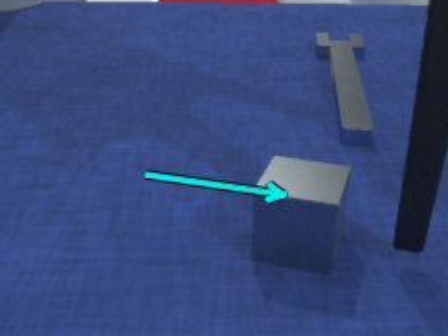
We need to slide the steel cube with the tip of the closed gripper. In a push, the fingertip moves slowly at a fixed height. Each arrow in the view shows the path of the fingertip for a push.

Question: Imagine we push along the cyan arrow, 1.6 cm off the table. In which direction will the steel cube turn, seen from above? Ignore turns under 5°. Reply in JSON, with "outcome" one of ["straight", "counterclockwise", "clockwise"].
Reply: {"outcome": "clockwise"}
